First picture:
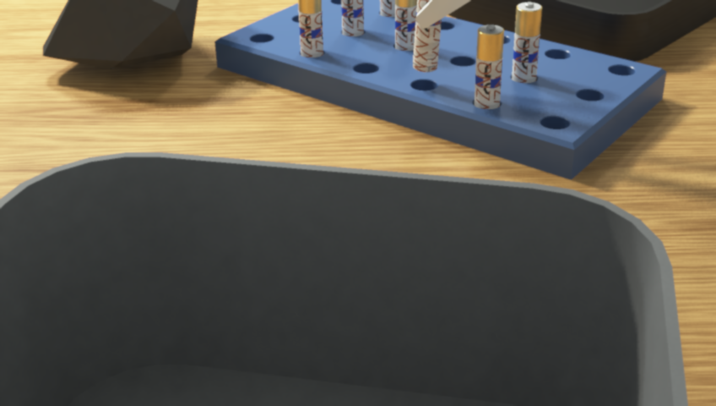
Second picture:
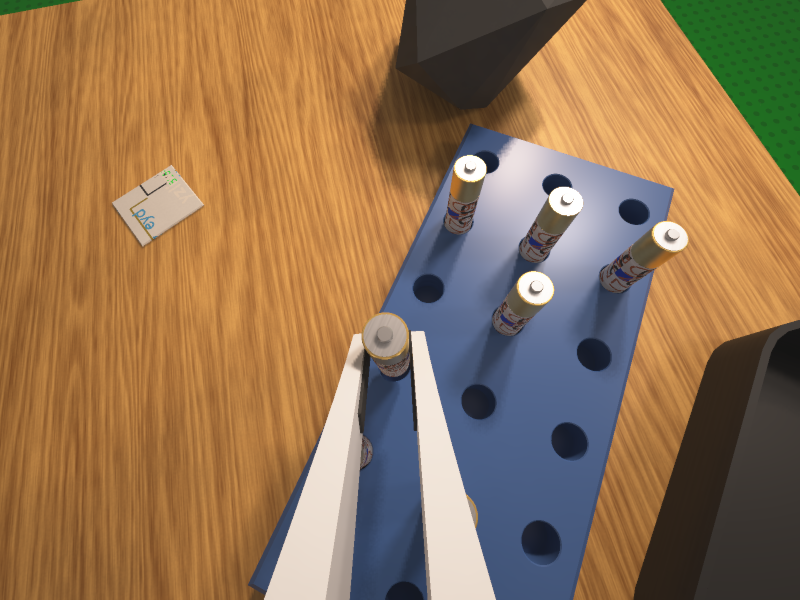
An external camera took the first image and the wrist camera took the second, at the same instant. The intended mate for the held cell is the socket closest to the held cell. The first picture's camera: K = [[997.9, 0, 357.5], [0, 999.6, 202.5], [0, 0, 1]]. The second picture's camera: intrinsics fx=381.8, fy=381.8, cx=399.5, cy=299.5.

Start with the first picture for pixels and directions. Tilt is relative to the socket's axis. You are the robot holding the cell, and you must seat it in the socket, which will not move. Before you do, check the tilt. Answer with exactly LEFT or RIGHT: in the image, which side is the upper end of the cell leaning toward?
RIGHT

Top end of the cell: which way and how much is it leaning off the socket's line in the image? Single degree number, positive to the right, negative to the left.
3°
